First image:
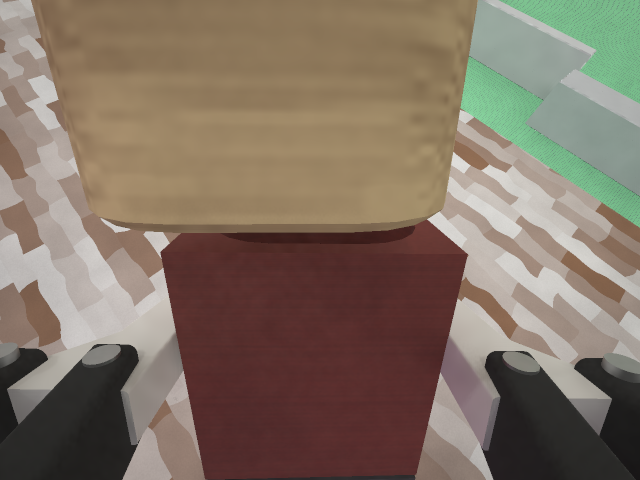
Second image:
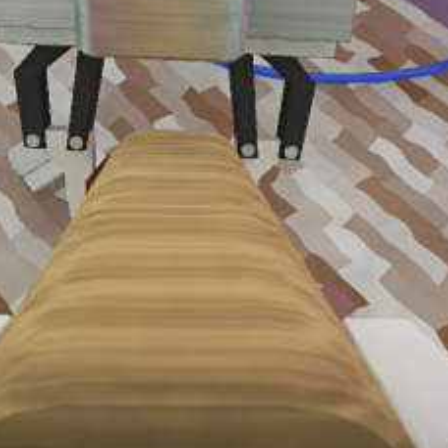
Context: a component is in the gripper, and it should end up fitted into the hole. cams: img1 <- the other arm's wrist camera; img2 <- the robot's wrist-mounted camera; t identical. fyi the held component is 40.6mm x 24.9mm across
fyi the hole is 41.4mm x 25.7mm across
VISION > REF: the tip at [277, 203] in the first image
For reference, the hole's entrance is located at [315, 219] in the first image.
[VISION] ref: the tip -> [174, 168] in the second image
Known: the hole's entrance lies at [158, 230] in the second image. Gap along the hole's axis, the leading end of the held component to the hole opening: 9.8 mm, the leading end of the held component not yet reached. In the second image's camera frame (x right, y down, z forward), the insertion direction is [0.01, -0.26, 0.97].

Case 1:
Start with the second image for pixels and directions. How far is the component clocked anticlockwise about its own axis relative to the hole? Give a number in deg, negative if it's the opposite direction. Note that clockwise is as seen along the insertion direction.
0.0
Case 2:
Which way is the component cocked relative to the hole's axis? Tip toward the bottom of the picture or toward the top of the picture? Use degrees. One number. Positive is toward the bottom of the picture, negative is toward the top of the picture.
-1.3
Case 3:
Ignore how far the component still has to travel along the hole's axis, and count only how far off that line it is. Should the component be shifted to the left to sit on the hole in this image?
Yes
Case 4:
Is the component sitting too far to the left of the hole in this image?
No
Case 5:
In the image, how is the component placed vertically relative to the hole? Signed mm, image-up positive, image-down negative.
+23.0 mm
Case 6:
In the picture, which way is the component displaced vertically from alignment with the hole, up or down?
Up
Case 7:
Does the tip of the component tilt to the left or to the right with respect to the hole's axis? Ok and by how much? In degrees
0.8 degrees left
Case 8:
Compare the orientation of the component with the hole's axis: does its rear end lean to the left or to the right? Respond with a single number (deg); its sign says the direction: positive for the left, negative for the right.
-0.8
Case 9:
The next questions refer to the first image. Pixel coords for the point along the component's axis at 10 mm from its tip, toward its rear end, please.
[273, 117]
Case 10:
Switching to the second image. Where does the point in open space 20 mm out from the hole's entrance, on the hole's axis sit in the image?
[156, 248]
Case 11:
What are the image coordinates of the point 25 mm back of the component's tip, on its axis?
[174, 186]
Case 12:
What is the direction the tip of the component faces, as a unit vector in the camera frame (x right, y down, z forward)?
[-0.01, -0.28, 0.96]
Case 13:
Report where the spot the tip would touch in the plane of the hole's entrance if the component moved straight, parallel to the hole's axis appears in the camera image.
[175, 163]
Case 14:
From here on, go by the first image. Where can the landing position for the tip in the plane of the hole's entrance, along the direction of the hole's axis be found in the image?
[279, 271]
